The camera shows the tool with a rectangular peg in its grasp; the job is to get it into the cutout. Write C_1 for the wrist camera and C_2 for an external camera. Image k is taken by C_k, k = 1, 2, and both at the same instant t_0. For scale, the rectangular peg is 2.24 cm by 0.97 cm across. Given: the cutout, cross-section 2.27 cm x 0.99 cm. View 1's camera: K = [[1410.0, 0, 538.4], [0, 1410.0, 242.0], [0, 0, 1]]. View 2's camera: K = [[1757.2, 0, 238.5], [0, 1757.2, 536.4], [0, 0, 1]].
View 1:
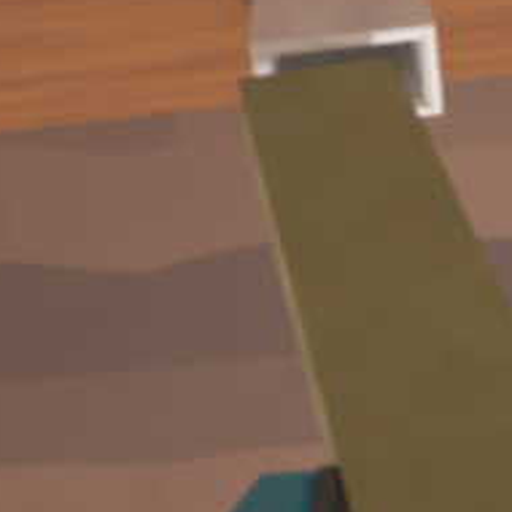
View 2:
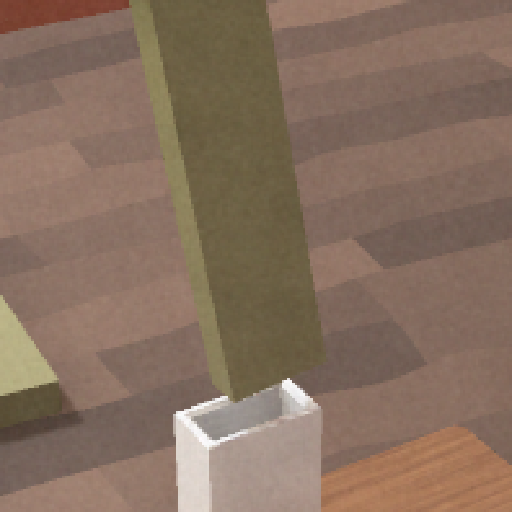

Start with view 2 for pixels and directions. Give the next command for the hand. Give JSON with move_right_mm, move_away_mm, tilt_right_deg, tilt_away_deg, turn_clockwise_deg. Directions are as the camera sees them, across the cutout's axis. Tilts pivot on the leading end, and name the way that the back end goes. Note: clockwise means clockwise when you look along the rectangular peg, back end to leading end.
{"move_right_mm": -4.7, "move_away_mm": -1.4, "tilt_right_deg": 9, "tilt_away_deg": -1, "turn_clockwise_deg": -2}
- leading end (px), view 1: (318, 97)
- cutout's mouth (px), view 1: (348, 80)
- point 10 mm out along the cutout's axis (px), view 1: (351, 105)
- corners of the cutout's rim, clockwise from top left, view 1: (268, 58), (419, 41), (425, 101), (278, 118)
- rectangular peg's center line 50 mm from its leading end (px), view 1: (386, 286)
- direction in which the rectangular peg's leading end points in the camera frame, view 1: [-0.29, -0.53, 0.80]
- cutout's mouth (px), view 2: (247, 409)
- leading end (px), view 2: (269, 372)
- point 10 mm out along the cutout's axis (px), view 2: (247, 370)
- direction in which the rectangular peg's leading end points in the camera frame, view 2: [0.17, 0.77, 0.61]
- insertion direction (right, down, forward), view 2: [0.02, 0.77, 0.64]
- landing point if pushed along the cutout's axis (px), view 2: (269, 405)
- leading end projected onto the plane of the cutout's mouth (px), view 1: (316, 76)
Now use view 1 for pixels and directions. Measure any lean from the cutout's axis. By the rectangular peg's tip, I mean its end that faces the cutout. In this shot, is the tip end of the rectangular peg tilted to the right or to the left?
It's tilted to the left.
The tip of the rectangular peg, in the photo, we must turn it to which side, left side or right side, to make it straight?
right
